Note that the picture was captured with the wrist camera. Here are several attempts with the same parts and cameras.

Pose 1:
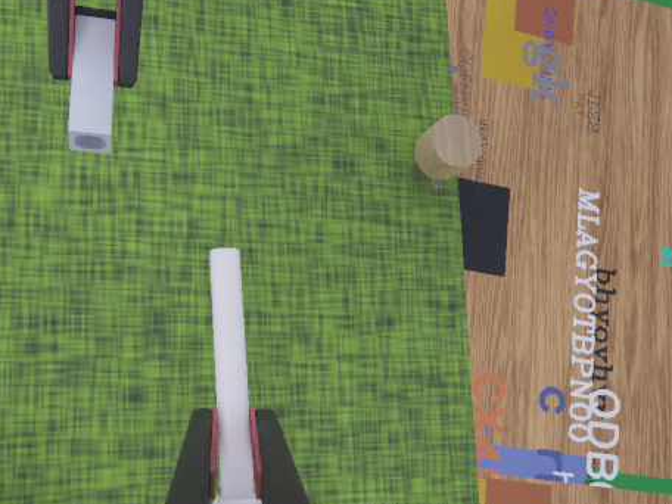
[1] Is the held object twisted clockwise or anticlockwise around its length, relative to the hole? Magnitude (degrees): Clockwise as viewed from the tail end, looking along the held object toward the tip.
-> anticlockwise, 6 degrees
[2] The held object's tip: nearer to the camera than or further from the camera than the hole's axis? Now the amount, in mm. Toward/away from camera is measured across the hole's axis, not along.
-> further, 3.6 mm
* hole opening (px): [90, 142]

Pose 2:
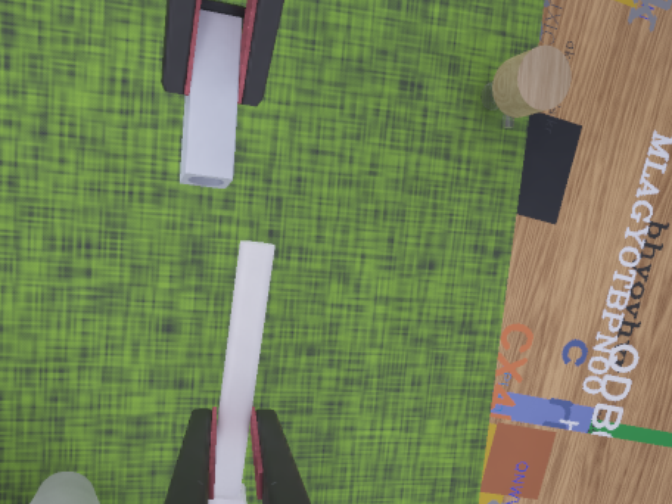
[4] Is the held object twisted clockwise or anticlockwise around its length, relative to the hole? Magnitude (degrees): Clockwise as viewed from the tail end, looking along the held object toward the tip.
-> anticlockwise, 11 degrees
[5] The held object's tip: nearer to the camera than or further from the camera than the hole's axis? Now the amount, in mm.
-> nearer, 3.1 mm
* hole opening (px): [205, 181]

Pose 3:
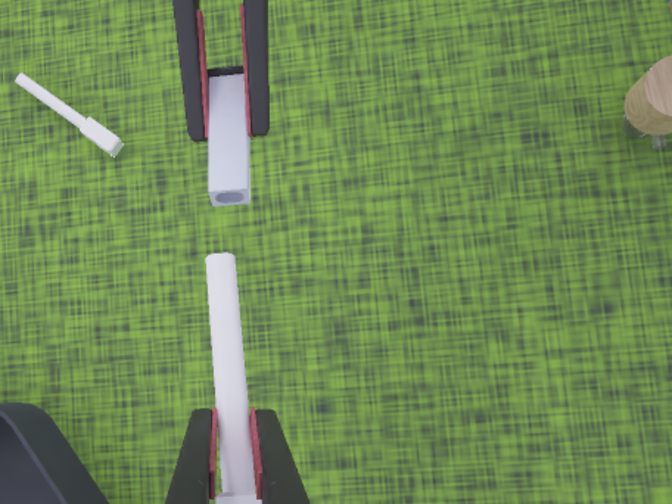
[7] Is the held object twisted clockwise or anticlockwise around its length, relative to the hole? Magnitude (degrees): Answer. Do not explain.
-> clockwise, 8 degrees
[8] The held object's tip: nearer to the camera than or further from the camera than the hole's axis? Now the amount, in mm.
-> nearer, 1.0 mm
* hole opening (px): [229, 197]
